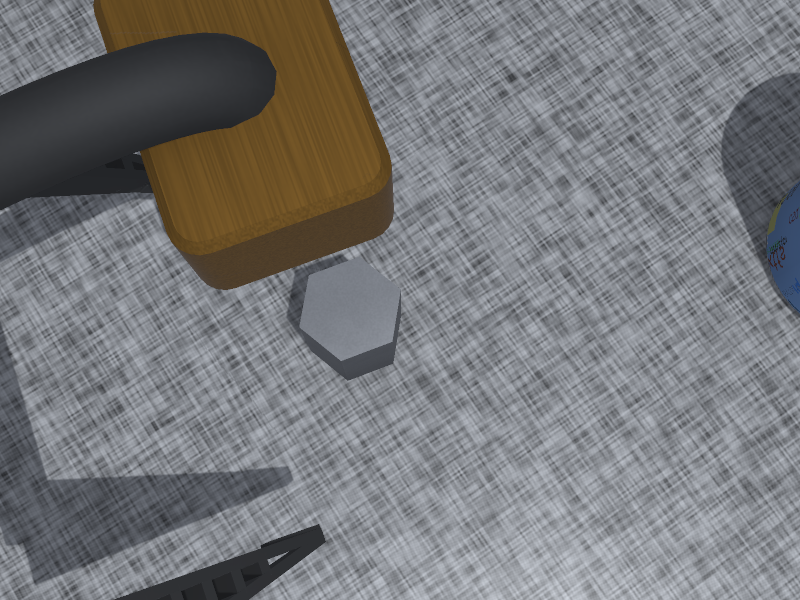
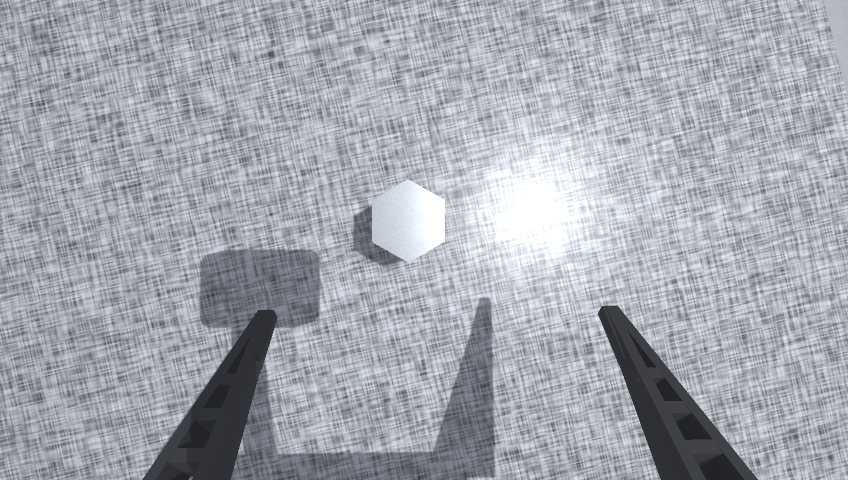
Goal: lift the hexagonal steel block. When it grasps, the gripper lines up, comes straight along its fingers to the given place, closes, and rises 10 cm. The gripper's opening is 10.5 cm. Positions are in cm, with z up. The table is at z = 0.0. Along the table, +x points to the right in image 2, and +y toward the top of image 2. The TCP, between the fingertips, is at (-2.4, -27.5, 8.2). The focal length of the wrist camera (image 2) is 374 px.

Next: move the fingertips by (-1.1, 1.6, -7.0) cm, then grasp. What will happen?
A finger catches its edge, and pushes it aside.

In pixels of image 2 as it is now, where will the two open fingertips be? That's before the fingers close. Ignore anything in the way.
(307, 255) and (513, 253)

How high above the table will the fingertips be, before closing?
1.2 cm

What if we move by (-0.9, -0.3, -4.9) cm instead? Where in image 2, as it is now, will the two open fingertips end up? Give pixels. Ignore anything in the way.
(297, 299) and (527, 296)

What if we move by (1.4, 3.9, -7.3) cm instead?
(358, 211) and (559, 209)
